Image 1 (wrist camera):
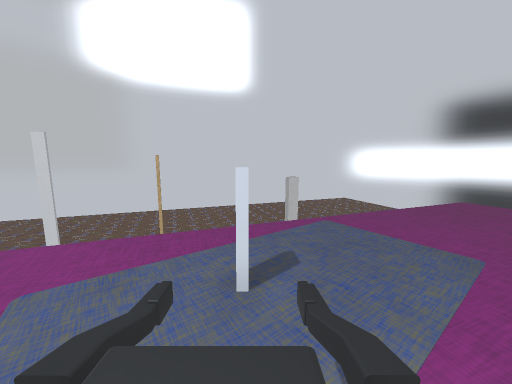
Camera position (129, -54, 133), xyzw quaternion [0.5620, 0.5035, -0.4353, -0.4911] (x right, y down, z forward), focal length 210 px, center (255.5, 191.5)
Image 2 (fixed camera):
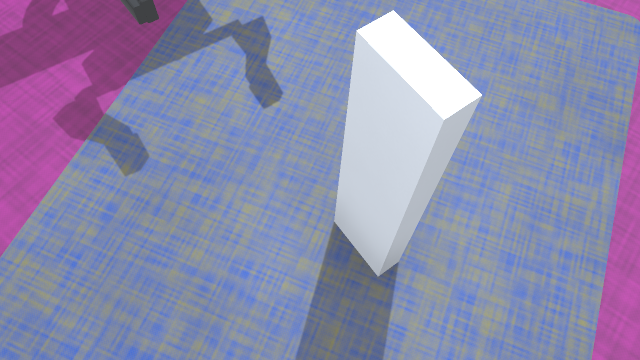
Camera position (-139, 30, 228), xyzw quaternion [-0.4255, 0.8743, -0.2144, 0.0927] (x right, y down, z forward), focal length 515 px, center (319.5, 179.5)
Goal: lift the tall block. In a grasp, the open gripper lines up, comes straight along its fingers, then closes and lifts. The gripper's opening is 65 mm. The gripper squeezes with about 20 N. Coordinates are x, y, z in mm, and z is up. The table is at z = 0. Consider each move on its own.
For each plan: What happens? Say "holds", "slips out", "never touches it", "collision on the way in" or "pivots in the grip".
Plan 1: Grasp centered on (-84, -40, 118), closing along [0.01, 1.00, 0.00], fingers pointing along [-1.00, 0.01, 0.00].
holds
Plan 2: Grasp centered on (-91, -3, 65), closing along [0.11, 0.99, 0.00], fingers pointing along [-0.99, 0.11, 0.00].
collision on the way in
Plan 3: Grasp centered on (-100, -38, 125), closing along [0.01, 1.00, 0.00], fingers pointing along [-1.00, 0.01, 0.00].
holds
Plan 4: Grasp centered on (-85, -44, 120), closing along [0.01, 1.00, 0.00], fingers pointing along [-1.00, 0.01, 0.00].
holds
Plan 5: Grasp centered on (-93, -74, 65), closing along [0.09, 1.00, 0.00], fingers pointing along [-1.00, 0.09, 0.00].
collision on the way in
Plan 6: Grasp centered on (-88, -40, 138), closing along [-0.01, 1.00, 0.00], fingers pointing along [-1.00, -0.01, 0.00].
never touches it
